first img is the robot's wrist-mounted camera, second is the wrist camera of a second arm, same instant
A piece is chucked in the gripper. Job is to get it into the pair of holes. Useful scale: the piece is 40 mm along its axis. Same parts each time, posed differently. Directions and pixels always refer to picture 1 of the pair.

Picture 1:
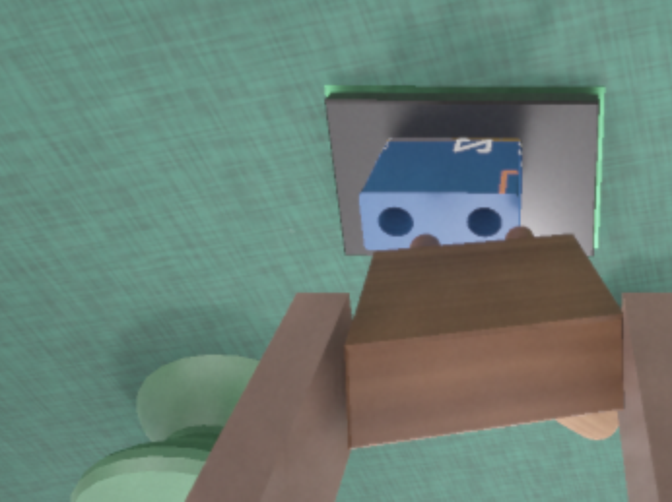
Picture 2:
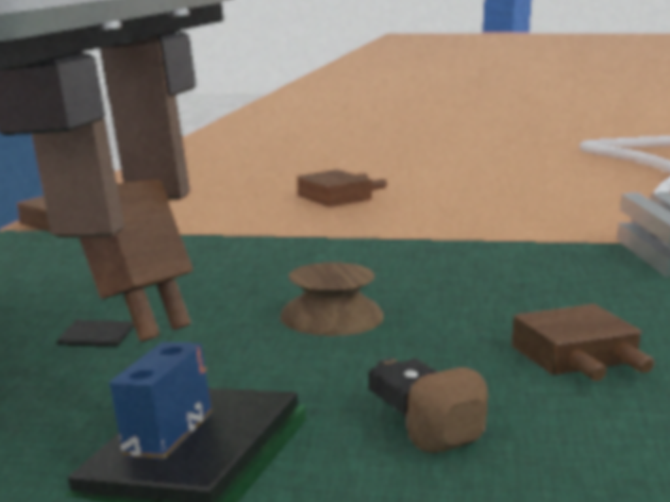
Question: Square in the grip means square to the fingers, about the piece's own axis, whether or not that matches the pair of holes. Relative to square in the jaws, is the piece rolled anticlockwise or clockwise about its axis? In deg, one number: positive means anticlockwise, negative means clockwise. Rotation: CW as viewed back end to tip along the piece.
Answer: 1
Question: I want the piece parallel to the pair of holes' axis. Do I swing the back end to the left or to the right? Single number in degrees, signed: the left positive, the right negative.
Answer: 6
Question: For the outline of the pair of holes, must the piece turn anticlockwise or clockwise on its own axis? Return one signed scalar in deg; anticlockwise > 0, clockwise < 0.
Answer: 0
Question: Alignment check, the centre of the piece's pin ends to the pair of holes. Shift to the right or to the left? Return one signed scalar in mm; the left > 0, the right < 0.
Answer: 6

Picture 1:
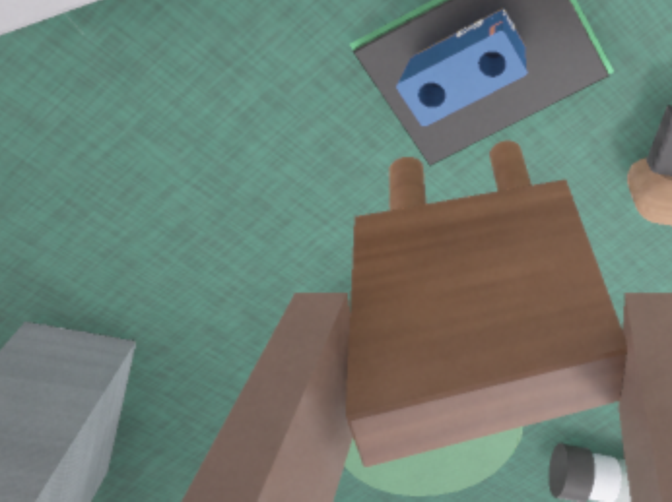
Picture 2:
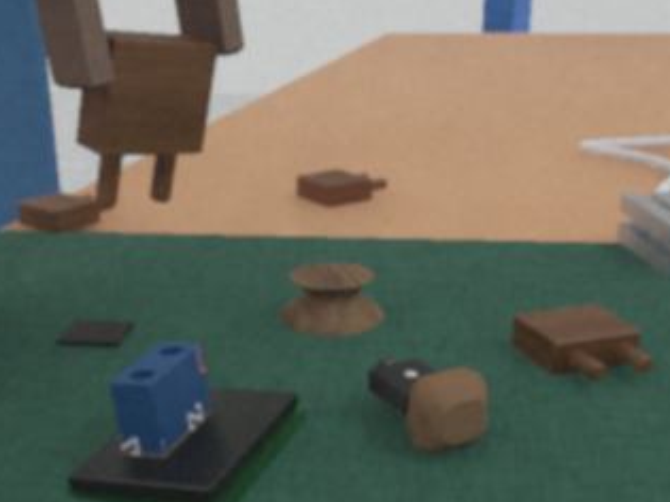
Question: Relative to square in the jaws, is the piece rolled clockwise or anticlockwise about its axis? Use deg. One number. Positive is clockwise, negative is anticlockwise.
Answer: 0
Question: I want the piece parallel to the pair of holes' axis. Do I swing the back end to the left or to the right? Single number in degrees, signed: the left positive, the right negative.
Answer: 13
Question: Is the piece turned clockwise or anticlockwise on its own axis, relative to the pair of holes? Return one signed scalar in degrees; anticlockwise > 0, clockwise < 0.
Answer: -26
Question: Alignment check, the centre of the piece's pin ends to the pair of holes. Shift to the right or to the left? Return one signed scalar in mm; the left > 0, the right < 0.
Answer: 2
